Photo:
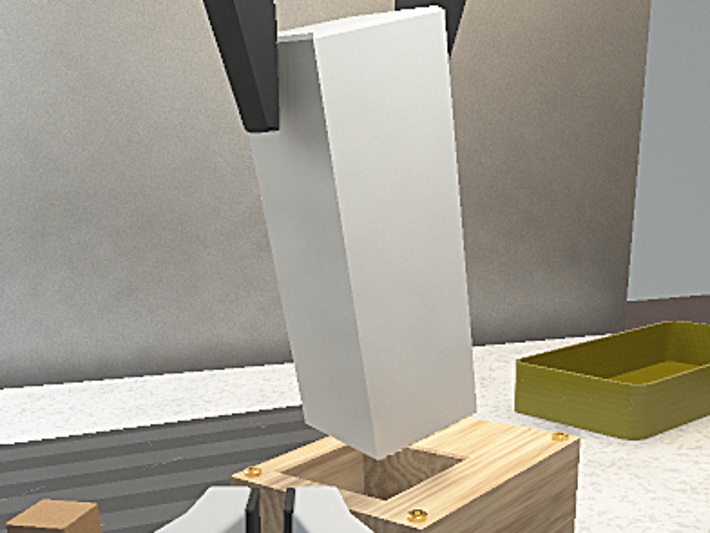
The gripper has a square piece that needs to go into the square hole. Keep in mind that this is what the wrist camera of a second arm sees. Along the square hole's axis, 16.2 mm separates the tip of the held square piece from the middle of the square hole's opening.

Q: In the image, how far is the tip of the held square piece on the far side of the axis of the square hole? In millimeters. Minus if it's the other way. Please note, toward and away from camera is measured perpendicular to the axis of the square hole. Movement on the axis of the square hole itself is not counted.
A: -3.5
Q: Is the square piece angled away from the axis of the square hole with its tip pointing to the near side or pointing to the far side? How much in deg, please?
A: 9° to the far side
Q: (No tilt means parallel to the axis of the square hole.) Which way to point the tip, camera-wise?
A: Toward the camera.
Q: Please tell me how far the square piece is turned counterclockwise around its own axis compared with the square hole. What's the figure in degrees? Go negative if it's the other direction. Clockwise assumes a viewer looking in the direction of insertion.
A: -16
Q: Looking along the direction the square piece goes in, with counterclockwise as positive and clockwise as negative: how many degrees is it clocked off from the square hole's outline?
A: -16°
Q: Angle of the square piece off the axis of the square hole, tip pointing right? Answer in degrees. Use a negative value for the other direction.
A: 6
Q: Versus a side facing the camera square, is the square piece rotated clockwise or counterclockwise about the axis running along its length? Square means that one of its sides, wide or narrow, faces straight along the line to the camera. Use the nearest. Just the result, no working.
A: counterclockwise
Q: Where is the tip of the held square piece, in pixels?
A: (390, 420)
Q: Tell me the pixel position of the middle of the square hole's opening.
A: (372, 464)
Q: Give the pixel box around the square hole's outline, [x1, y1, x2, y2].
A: [276, 435, 467, 499]
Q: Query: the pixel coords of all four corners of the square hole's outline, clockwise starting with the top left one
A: (276, 470), (362, 435), (467, 457), (385, 499)
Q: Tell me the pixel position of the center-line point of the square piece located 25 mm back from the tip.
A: (380, 350)
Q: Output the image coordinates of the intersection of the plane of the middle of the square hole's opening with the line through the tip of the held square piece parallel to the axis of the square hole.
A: (391, 467)
